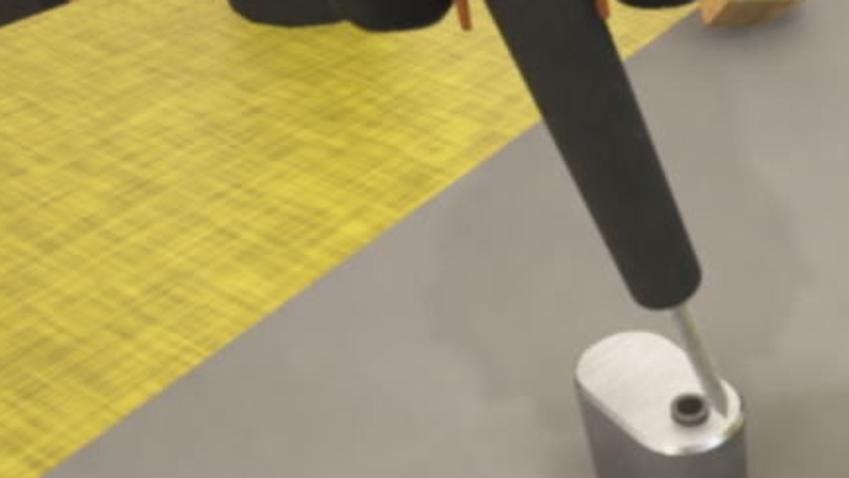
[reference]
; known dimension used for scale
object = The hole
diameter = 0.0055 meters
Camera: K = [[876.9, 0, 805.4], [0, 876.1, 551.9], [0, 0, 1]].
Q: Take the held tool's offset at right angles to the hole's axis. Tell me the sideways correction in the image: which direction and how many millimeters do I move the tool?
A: Left, 7.1 mm
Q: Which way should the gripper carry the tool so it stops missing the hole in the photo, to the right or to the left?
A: It should carry it to the left.
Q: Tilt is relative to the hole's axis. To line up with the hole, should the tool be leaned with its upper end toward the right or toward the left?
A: Its upper end should be leaned toward the right.
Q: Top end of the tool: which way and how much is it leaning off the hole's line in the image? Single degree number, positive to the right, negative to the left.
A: -13°
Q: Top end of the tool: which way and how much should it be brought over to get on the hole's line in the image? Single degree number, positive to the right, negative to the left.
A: 13°
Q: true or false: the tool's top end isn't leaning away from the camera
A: true
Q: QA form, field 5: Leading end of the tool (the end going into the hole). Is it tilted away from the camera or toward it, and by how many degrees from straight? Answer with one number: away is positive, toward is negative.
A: 10°
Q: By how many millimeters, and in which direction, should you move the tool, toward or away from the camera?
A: 4.4 mm away from the camera
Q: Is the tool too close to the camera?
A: Yes.
